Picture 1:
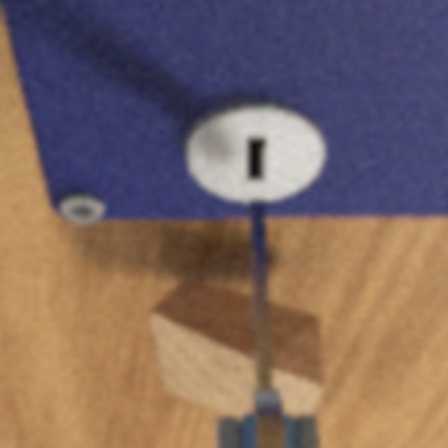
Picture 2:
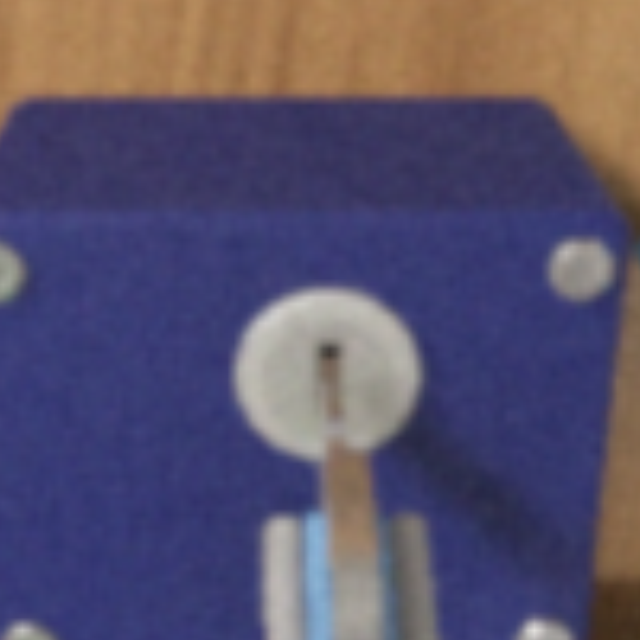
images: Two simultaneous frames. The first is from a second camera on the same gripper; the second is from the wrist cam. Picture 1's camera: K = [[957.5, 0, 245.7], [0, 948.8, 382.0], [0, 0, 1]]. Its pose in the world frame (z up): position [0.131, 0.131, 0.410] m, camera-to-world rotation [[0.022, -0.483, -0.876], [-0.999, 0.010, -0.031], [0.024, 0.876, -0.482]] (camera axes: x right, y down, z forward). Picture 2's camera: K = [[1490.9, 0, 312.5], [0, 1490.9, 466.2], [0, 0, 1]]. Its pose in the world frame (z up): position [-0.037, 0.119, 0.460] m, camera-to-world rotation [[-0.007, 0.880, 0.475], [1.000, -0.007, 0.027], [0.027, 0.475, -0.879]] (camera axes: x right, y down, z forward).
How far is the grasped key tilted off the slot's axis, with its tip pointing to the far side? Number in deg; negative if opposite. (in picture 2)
0.0

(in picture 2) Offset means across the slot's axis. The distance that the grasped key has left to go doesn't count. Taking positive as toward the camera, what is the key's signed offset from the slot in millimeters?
+3 mm

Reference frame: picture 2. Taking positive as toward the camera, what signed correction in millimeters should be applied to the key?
-3 mm
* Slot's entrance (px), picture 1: (255, 159)
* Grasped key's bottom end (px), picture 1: (256, 201)
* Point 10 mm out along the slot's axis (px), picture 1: (257, 215)
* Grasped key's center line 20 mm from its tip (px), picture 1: (261, 321)
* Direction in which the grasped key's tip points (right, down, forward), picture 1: [-0.03, -0.88, 0.48]
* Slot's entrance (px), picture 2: (328, 380)
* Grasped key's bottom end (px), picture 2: (330, 380)
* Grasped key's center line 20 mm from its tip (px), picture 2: (337, 475)
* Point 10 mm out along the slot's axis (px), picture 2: (332, 423)
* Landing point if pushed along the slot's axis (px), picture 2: (328, 357)
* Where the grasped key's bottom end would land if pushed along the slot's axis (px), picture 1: (255, 171)
